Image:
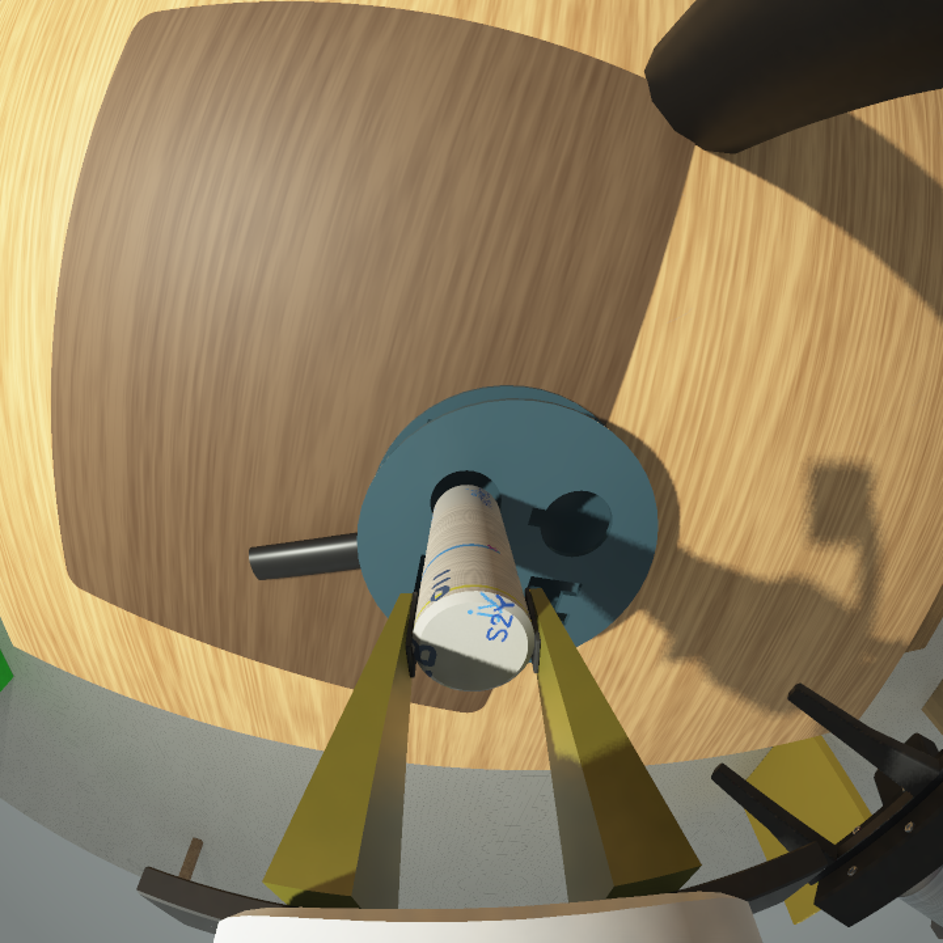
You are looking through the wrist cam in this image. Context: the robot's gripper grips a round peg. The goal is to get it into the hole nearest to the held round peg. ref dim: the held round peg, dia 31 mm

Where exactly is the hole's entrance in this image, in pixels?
(465, 503)

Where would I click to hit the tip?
(466, 516)

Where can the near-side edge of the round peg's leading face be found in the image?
(465, 488)

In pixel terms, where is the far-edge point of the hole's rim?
(466, 535)

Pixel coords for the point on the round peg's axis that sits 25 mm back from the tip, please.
(467, 534)

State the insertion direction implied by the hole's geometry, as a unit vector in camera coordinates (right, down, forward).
[-0.02, -0.35, 0.94]

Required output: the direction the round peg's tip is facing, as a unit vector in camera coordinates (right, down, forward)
[-0.03, -0.21, 0.98]

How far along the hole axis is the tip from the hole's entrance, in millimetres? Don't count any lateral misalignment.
4 mm

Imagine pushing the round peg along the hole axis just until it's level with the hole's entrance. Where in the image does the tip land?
(466, 512)

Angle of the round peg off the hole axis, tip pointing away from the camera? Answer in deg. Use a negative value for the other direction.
8

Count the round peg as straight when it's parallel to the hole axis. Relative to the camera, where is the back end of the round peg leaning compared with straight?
Toward the camera

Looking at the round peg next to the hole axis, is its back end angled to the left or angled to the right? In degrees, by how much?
0°

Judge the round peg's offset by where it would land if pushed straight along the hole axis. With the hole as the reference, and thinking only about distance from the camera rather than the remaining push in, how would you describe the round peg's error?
Further from the camera than the target

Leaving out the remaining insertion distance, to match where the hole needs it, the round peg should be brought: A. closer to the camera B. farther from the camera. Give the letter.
A

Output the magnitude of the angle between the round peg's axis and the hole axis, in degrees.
8
